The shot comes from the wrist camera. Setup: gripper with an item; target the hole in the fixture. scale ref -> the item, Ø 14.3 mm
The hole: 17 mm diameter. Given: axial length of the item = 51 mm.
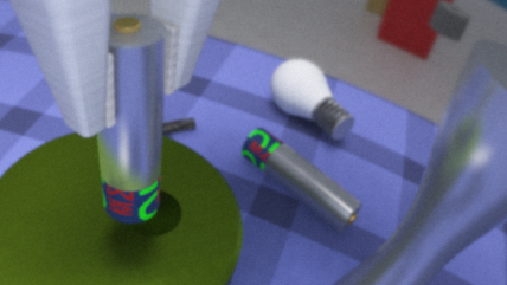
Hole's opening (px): (151, 211)
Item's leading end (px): (131, 202)
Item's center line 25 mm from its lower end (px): (129, 128)
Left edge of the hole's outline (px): (120, 210)
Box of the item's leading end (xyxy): [103, 182, 159, 224]
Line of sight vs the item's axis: 41°
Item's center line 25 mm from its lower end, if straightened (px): (130, 129)
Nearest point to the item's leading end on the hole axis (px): (151, 193)
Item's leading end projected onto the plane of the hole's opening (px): (131, 220)
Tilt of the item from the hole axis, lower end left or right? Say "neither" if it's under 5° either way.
neither
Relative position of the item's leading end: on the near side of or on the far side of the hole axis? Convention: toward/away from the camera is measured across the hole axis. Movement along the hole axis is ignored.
Near side
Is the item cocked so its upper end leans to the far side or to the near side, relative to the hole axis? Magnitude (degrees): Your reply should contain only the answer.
1° to the far side
